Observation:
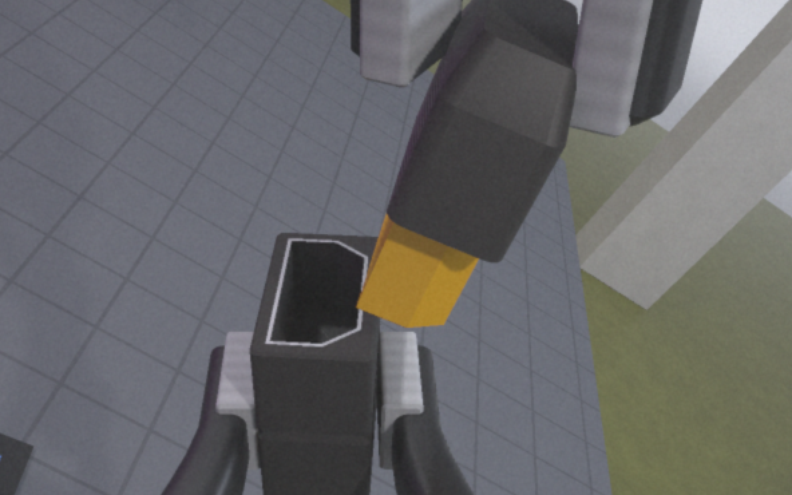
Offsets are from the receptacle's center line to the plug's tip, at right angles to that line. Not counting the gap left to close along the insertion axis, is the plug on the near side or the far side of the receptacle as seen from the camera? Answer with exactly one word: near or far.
near
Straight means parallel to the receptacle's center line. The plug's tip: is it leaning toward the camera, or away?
toward
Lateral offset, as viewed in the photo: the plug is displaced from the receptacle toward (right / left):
Right
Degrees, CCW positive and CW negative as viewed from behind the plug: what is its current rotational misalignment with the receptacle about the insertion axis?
-7°
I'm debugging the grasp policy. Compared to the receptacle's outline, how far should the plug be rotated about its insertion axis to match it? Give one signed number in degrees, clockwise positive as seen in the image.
-7°
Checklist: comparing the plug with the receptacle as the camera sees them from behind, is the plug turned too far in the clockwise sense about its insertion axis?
Yes
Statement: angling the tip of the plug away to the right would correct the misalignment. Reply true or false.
true
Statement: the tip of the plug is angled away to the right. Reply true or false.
false
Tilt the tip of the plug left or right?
Right
